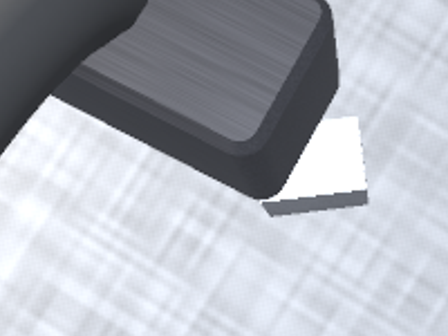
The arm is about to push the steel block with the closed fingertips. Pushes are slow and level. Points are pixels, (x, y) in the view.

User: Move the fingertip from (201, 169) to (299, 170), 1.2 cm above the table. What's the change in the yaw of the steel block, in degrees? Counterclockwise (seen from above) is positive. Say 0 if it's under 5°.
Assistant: 0

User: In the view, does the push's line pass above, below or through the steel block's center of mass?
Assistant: Through it

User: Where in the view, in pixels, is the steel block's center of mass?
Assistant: (312, 168)

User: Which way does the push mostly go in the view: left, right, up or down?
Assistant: right
